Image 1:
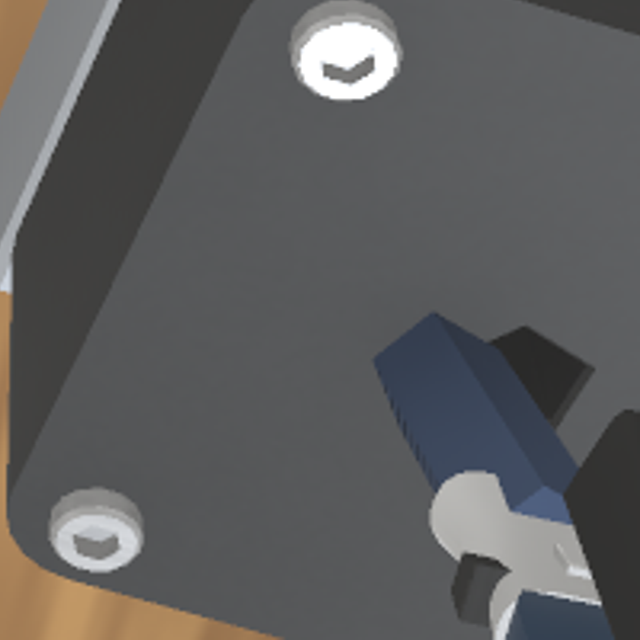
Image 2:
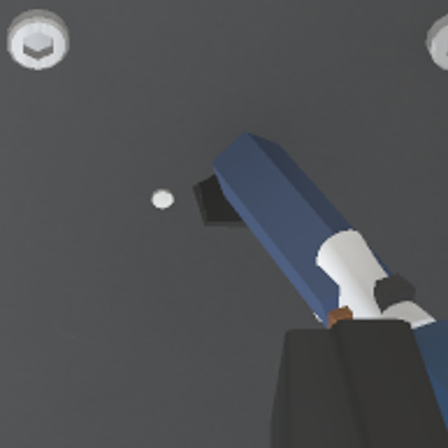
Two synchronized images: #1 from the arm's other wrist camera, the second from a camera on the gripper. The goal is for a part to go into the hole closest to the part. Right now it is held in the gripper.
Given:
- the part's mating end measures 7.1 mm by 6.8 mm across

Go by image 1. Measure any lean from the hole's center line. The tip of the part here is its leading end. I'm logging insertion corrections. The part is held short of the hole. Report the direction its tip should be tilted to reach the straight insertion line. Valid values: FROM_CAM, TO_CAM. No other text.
TO_CAM
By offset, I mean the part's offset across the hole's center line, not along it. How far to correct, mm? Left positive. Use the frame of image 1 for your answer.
-4.3 mm
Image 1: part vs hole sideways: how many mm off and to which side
4.3 mm, left
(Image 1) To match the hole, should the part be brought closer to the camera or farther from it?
Farther
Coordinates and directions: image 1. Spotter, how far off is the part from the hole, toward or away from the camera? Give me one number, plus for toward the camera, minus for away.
+3.1 mm
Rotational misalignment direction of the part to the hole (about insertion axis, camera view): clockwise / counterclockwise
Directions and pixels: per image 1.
counterclockwise
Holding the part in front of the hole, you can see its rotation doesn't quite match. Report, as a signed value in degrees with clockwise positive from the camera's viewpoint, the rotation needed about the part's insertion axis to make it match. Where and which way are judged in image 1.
+4.0 degrees
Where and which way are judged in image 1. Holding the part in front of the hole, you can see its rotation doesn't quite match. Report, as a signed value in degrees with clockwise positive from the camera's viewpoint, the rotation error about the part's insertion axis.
-4.0 degrees
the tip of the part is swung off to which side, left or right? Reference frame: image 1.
left
